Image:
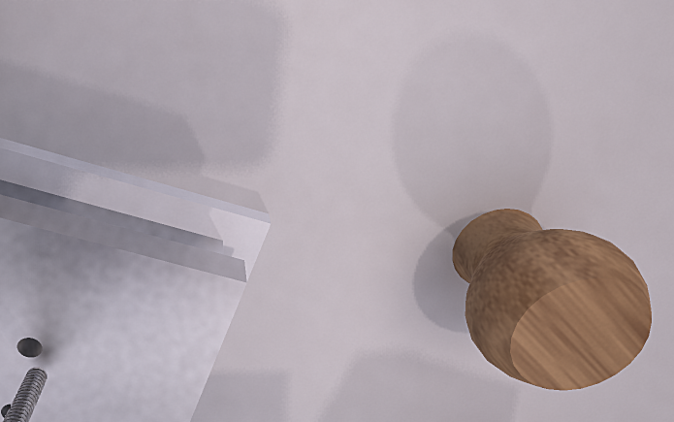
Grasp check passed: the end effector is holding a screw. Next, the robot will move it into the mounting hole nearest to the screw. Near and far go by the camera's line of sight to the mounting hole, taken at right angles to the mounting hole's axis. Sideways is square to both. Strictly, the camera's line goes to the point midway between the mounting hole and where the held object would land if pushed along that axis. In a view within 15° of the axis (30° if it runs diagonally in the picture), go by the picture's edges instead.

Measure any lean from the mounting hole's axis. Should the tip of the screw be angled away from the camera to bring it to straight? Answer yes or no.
no
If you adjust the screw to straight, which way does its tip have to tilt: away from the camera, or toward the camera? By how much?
Toward the camera, 6 degrees
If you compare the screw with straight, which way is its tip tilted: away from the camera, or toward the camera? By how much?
Away from the camera, 6 degrees
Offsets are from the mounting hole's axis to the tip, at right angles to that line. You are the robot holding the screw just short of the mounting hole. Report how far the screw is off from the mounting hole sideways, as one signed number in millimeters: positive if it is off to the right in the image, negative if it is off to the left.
+3.3 mm
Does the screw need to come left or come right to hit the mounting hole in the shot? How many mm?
Left, 3.3 mm
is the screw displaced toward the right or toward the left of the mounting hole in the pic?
toward the right
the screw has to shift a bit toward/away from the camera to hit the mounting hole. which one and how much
toward, 3.5 mm
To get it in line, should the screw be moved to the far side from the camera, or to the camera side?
To the camera side, 3.5 mm.
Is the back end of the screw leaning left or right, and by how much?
Left, 3°
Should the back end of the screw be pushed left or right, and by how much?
Right, 3°
